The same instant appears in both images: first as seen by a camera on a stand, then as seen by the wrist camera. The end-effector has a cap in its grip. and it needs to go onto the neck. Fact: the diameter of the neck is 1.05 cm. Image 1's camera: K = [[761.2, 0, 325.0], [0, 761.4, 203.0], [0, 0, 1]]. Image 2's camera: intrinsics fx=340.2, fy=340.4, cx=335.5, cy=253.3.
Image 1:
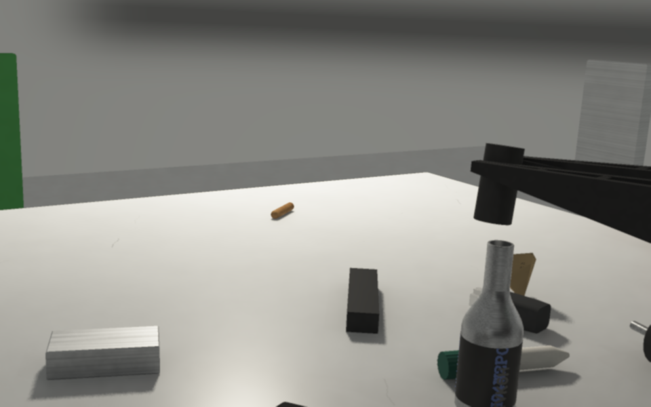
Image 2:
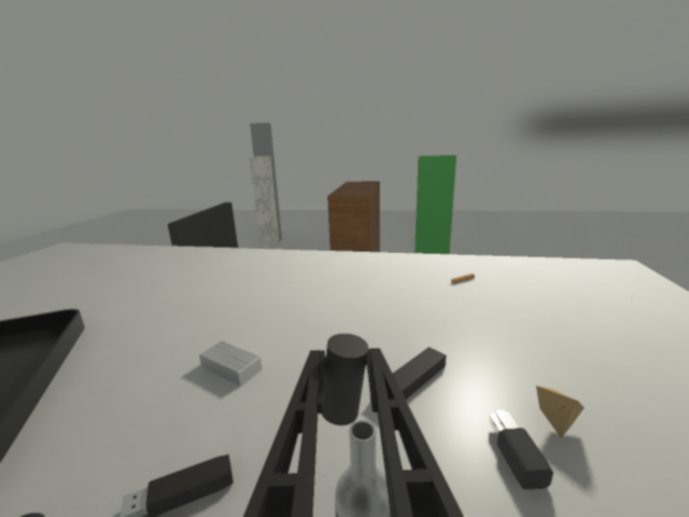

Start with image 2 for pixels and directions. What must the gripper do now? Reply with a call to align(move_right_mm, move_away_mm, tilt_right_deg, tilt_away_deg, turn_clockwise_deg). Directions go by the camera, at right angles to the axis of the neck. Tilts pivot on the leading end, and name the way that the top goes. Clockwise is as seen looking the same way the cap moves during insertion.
align(8.6, 0.6, -8, 0, 0)
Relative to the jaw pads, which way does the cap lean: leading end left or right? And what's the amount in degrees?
8° left
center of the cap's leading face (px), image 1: [492, 221]
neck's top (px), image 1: [500, 243]
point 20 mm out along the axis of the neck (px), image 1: [505, 194]
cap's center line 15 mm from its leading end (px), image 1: [498, 182]
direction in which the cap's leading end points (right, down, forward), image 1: [-0.14, 0.98, 0.13]
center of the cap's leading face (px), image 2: [339, 410]
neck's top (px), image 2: [362, 430]
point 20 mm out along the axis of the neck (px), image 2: [361, 388]
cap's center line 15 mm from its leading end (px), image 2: [343, 378]
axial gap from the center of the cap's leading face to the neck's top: 10 mm
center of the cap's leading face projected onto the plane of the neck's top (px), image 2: [340, 432]
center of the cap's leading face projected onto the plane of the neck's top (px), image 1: [489, 247]
